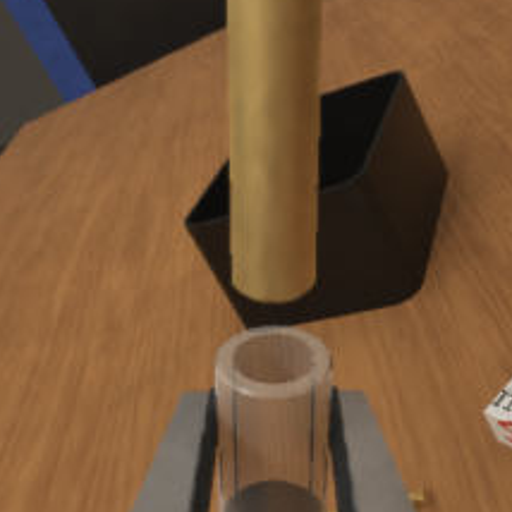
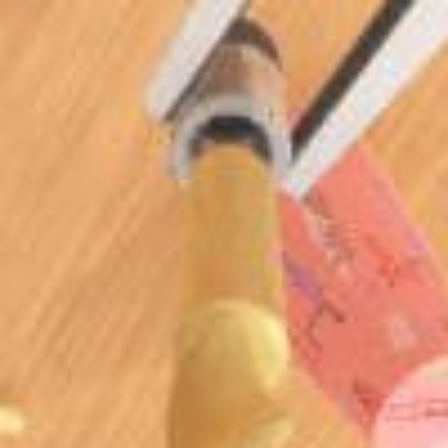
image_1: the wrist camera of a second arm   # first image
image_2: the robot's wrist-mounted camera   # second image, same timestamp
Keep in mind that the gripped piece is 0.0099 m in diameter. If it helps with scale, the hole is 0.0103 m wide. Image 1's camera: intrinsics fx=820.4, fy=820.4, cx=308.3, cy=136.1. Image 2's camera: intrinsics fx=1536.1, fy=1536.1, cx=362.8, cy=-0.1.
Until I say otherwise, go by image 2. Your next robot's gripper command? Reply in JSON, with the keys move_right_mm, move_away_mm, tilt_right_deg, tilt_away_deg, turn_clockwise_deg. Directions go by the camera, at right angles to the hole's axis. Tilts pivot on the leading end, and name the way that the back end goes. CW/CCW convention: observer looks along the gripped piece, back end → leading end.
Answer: {"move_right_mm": 0.0, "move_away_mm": -0.1, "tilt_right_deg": 0, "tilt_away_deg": 0, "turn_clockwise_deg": 0}
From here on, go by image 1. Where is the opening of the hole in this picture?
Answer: [274, 357]
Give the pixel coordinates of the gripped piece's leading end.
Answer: [273, 285]
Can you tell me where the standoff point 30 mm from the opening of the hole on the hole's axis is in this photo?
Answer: [274, 130]
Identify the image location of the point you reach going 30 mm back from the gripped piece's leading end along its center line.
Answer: [274, 39]
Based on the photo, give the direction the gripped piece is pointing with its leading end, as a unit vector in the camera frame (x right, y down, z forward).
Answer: [-0.02, 0.93, 0.36]
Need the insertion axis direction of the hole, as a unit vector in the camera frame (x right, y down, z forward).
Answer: [-0.02, 0.93, 0.35]
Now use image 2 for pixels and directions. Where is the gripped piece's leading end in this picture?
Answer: [229, 186]
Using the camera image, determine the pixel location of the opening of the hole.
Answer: [229, 155]
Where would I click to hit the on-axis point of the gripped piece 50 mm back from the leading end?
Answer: [230, 399]
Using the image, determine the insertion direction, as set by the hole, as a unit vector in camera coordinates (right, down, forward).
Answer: [-0.08, -0.23, 0.97]
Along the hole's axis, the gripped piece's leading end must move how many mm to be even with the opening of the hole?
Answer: 10 mm
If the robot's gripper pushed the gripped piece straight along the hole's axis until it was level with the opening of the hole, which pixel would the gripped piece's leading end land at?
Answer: [229, 156]
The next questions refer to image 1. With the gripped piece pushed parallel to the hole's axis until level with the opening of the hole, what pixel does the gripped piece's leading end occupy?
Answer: [273, 357]
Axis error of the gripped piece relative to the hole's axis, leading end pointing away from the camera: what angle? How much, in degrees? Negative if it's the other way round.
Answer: 0
